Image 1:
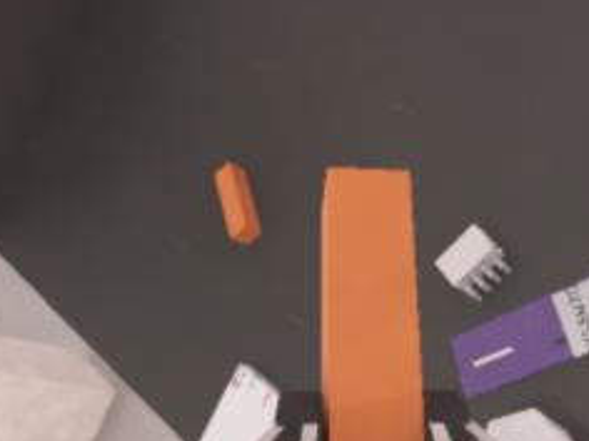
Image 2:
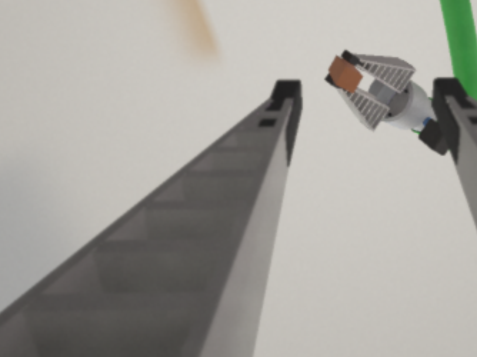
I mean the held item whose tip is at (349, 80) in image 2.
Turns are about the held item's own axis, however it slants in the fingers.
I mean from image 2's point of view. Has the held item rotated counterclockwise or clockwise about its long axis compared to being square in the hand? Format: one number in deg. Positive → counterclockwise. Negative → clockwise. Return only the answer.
5.4
